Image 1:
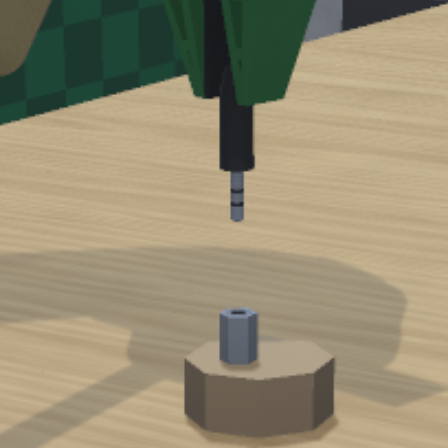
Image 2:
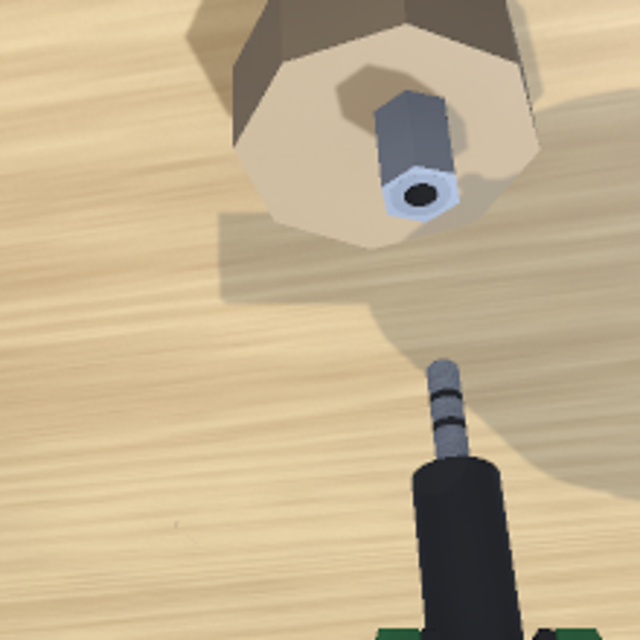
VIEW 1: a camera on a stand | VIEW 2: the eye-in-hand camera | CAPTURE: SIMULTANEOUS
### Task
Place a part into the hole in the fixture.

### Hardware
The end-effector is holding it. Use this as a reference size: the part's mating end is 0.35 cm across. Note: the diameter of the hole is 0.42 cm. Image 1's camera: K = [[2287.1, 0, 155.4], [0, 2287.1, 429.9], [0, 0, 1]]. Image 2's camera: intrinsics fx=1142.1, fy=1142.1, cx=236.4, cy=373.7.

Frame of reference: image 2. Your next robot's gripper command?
It's lined up and straight, so push it straight in.
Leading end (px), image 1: [237, 220]
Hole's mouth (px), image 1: [238, 312]
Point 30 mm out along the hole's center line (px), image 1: [237, 202]
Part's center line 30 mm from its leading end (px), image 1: [236, 107]
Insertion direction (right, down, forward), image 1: [0.02, 0.95, 0.32]
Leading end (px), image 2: [441, 365]
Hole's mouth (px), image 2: [420, 195]
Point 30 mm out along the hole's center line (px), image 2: [446, 402]
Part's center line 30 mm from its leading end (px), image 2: [473, 626]
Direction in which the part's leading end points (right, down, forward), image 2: [0.00, -0.83, 0.56]
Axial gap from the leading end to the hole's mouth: 25.2 mm
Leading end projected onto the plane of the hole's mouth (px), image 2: [420, 194]
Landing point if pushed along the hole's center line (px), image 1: [238, 312]

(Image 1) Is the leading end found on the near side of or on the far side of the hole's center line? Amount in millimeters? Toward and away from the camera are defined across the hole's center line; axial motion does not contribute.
0.0 mm

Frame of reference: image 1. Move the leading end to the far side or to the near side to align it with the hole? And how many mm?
0.0 mm
